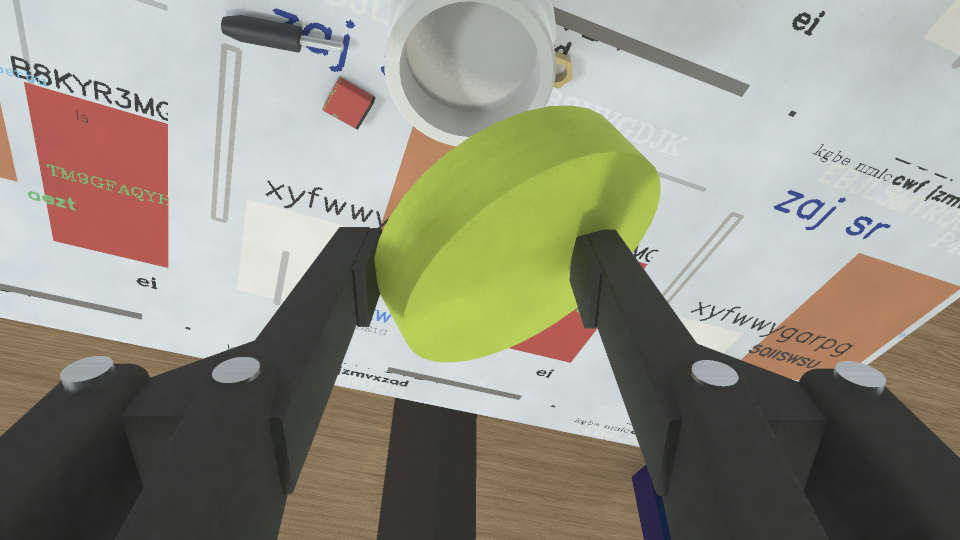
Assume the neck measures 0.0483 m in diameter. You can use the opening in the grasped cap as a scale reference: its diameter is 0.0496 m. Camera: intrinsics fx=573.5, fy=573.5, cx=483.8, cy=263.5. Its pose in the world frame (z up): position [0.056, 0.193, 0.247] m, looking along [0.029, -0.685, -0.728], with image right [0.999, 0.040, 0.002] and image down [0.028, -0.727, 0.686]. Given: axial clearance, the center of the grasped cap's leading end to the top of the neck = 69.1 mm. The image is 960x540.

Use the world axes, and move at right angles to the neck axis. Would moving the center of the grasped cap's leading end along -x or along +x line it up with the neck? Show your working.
Move right ≈ -7.5 mm, along [1.00, 0.04, 0.00]
Move farther from the camera ≈ 2.5 mm, along [0.04, -1.00, 0.00]
x: -7.5 × 1.0 + 2.5 × 0.04 = -7.4 mm
So: -x
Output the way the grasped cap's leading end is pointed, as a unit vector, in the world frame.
[-0.50, 0.17, -0.85]
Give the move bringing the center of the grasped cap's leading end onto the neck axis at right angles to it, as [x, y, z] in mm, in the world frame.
[-7.4, -2.8, 0.0]
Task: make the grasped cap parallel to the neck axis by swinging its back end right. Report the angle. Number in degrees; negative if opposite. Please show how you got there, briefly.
Leading end at (504, 224)
10 mm back along its center line: (532, 262)
If it were straight, that would be at (505, 260)
The difference has a component of 27.3 px right
At about 5.58 px/mm, that's 27.3 / 5.58 = 4.9 mm
Its back end leans asin(4.9 / 10) = 29° that way, so its leading end points left
So: -29
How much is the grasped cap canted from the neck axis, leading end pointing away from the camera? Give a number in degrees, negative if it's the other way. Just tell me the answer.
-12
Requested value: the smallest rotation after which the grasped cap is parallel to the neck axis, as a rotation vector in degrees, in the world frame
[-10, -30, 0]
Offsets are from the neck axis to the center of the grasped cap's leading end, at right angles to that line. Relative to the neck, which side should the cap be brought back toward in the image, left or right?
Left
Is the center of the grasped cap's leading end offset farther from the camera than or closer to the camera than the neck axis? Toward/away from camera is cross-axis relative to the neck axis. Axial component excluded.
closer
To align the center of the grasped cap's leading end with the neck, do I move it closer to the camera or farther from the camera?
farther
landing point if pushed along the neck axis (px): (497, 66)
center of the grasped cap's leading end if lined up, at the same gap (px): (464, 234)
